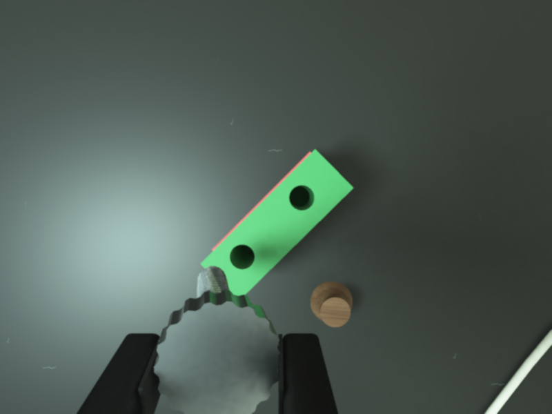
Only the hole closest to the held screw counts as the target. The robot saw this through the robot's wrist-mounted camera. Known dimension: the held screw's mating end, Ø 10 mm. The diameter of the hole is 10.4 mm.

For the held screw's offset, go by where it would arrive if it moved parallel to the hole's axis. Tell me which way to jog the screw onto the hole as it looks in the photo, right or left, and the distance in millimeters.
Right, 6.9 millimeters

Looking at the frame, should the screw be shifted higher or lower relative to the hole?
Higher

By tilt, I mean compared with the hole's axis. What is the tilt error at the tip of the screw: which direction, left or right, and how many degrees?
Left, 12°

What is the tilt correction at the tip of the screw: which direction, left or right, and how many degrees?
Right, 12°

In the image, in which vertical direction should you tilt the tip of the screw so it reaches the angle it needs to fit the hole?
Down

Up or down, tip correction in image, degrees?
Down 2°
